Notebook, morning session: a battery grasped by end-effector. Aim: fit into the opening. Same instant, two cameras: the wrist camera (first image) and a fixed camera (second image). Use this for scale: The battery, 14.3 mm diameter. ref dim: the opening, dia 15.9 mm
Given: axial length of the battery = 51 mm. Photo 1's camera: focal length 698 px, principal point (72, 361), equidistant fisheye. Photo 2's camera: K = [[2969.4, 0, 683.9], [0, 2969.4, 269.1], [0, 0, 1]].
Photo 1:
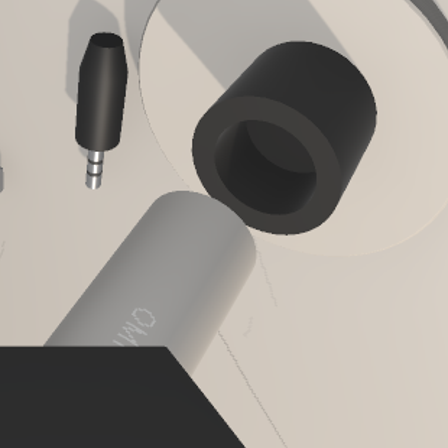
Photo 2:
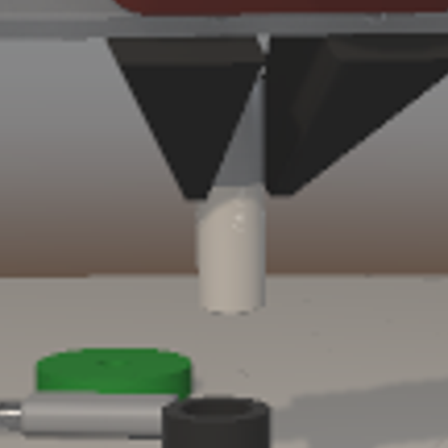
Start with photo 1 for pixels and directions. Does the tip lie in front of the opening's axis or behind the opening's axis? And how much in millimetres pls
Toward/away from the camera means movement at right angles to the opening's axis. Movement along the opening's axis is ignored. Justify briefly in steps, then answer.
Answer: Photo 1: tip at (201, 238), opening at (264, 169)
Photo 2: tip at (232, 306), opening at (216, 408)
Let g be the gap along the axis, d the offset away from photo 1's camera, and s the offset to the right in photo 1
s ≈ -1.3 mm
In photo 1 it looks 11.1 mm out along the axis: 0.62 g + 0.78 d + 0.01 s = 11.1
In photo 2 it looks 22.0 mm out along the axis: 0.97 g - 0.01 d - 0.23 s = 22.0
Solving: g = 22.3 mm, d = -3.5 mm
Answer: In front, 3.5 mm

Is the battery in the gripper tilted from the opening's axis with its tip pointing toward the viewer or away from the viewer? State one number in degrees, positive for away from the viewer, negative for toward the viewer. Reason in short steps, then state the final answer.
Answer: Tip at (201, 238)
10 mm back along its center line: (164, 293)
If it were straight, that would be at (162, 291)
The difference has a component of 0.7 px away from the viewer
At about 5.62 px/mm, that's 0.7 / 5.62 = 0.1 mm
Its rear end leans asin(0.1 / 10) = 1° that way, so its tip points toward the viewer
Answer: -1
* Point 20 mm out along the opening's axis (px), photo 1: (206, 250)
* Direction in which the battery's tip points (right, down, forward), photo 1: [0.51, -0.71, 0.48]
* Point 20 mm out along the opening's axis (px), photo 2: (216, 318)
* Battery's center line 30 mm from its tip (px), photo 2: (230, 169)
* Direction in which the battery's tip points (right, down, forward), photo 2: [-0.02, 0.98, 0.22]
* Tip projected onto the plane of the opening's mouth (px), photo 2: (232, 406)
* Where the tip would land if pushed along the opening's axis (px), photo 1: (268, 147)
